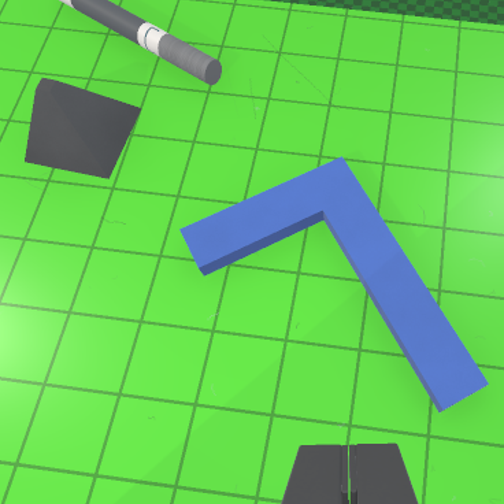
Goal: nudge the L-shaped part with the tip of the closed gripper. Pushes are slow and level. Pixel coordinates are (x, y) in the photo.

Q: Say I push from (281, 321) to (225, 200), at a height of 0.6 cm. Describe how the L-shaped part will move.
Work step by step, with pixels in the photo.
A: In the photo, it goes mostly up.
The center of mass is at (342, 258).
The push's line passes left of the center of mass.
Pushing up, left of the center of mass, turns it clockwise.
Answer: It slides, and turns clockwise by about 20° (seen from above).
